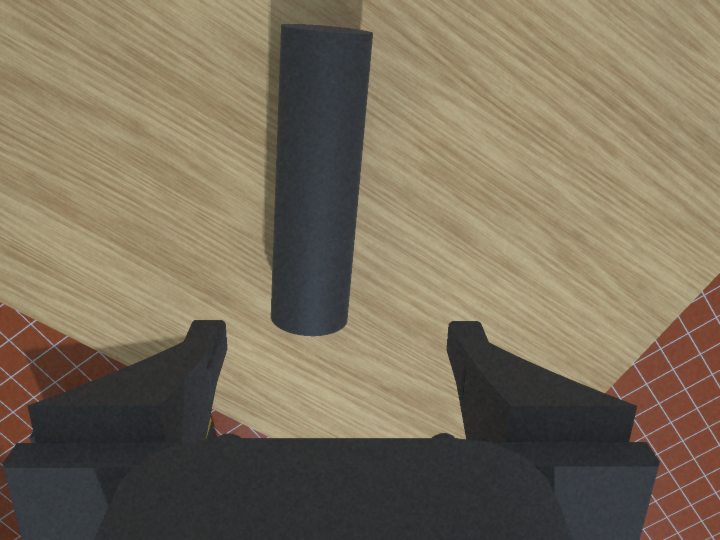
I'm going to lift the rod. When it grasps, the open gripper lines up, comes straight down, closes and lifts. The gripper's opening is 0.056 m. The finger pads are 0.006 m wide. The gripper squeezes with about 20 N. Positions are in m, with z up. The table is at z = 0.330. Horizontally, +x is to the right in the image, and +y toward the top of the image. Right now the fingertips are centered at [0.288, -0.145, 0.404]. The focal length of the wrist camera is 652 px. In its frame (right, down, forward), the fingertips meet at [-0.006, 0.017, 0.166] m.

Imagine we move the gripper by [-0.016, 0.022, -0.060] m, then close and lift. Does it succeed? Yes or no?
Yes

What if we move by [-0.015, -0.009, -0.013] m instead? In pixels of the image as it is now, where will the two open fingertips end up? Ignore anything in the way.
[183, 342] and [385, 343]

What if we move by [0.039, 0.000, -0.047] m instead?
[371, 260] and [544, 262]
